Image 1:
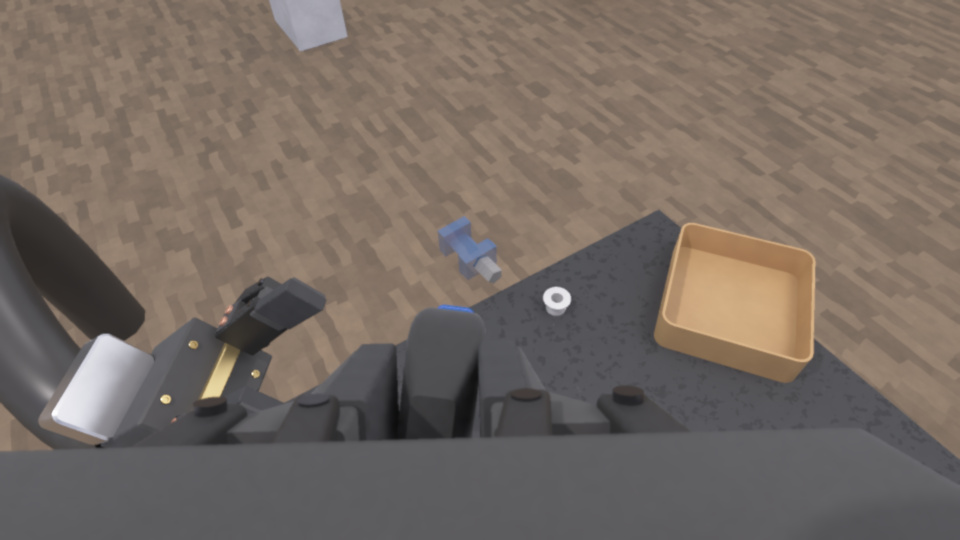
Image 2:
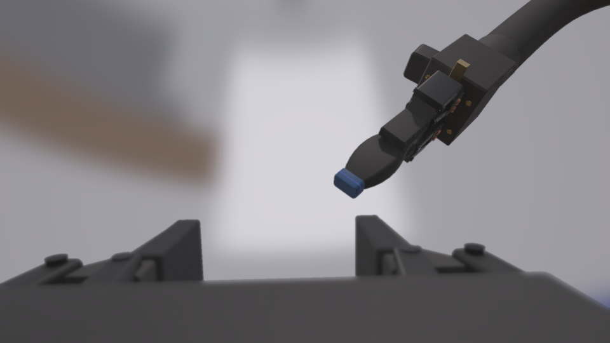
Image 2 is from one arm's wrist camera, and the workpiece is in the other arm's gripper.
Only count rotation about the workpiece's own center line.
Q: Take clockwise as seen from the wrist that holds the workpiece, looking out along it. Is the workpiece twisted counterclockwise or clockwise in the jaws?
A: clockwise
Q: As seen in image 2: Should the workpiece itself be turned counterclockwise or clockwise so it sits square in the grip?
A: clockwise
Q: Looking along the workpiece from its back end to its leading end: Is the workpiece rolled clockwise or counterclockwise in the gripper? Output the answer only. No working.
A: clockwise
